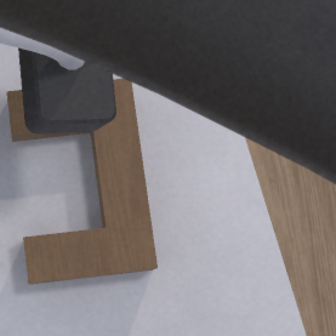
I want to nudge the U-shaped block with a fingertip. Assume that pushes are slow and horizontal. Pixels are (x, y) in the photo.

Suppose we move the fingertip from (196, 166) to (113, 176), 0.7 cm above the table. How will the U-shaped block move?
It slides along with almost no turn.
